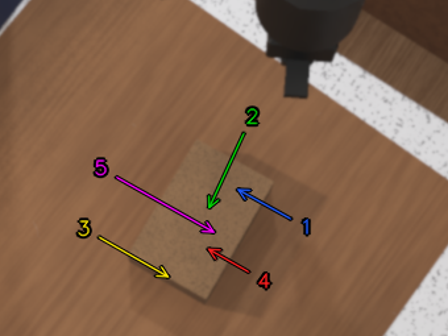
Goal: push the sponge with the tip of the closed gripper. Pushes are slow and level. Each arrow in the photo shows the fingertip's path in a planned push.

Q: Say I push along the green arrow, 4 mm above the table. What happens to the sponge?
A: It slides along with almost no turn.
